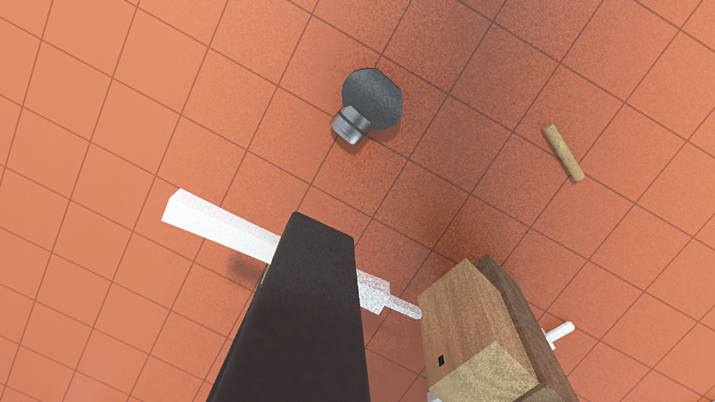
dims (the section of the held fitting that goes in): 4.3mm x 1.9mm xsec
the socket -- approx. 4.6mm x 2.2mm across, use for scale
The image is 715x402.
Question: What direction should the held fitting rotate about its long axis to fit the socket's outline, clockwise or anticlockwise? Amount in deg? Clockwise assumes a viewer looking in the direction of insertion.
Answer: Can't tell exactly from this view: somewhere between 24° clockwise and 8° anticlockwise. A closer look or another angle would help.
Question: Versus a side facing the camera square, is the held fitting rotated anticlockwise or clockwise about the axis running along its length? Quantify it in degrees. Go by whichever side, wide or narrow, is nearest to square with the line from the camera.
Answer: Hard to tell from this view: somewhere between 36° clockwise and 4° clockwise. A closer look or another angle would help.
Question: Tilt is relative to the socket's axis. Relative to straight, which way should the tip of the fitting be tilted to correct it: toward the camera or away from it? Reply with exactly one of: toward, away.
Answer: away
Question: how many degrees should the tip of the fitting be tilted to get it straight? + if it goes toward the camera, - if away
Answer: -4°
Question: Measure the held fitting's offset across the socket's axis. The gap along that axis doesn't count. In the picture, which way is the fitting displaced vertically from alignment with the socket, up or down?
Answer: Up
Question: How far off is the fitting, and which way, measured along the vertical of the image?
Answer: 6 mm toward the top
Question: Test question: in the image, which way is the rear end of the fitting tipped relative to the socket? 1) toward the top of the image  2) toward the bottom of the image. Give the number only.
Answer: 2
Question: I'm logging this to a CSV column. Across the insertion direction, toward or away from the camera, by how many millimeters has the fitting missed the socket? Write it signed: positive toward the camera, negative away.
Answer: -2
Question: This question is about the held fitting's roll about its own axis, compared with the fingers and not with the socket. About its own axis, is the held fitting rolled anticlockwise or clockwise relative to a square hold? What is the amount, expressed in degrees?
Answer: Unclear from this view: somewhere between 7° clockwise and 25° anticlockwise. A closer look or another angle would help.
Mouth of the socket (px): [441, 360]
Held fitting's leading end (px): [420, 314]
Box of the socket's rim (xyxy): [437, 354, 444, 367]
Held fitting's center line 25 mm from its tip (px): [350, 283]
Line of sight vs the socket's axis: 59°
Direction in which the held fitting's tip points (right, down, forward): [0.89, 0.42, 0.15]
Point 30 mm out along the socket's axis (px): [376, 300]
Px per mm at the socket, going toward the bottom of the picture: 3.1
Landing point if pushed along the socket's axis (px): [451, 343]
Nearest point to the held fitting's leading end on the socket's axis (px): [409, 331]
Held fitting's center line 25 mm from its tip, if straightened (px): [365, 263]
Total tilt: 19°
